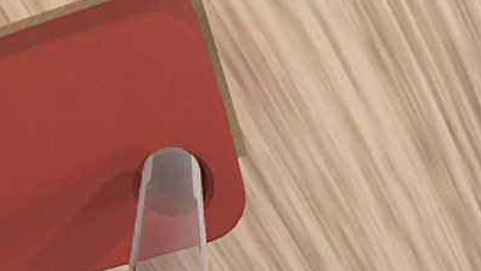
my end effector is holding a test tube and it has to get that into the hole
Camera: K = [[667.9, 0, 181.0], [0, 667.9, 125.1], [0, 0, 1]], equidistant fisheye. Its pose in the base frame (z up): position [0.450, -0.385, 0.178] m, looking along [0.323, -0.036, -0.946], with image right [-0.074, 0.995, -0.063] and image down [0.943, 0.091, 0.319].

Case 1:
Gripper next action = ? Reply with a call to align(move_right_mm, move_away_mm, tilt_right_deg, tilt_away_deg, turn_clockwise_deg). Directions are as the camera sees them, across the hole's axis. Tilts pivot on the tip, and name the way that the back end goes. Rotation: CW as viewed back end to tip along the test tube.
align(0.4, 7.6, 0, 0, 0)
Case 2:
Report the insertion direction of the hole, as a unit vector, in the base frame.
[0.03, -0.07, -1.00]
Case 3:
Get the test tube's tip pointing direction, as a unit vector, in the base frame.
[0.03, -0.07, -1.00]
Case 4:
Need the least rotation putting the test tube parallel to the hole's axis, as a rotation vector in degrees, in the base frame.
[0, 0, 0]
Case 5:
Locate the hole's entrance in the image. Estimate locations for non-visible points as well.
[173, 187]
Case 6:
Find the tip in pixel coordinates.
[171, 172]
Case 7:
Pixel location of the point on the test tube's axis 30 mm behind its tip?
[169, 248]
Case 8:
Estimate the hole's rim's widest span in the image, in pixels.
71 px
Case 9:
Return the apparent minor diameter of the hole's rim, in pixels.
65 px
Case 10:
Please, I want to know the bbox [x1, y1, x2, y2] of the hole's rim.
[137, 154, 208, 219]
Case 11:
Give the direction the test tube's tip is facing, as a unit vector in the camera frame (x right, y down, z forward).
[0.00, -0.30, 0.95]
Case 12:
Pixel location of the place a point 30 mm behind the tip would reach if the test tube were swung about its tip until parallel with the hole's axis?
[169, 248]
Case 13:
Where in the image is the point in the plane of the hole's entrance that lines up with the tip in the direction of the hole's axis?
[171, 152]
